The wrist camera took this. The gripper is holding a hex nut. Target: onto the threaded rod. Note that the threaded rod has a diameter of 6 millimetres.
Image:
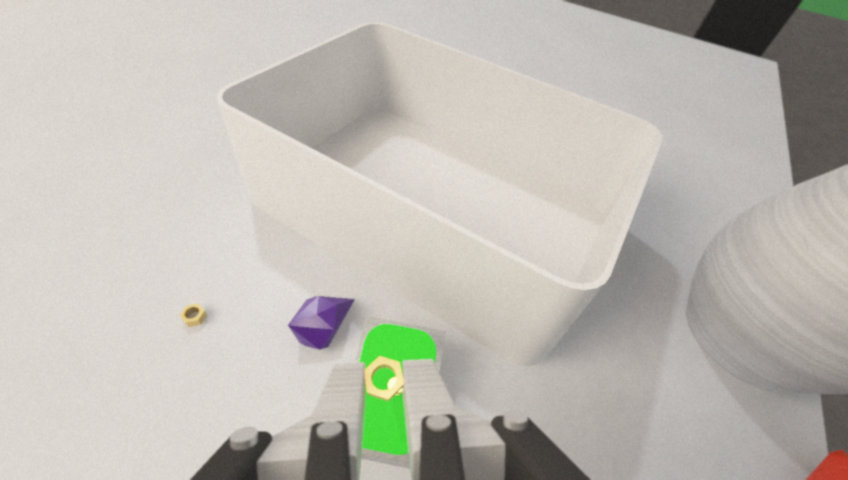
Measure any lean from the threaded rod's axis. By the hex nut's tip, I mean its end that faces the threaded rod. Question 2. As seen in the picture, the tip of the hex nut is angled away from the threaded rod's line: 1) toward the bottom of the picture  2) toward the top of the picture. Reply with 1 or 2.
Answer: 1
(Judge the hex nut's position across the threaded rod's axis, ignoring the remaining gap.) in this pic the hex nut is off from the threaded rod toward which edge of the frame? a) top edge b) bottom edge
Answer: b
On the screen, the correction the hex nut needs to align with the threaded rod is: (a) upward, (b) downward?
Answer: (a) upward
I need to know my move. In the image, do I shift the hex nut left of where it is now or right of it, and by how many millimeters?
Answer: Right of it, 2.2 mm
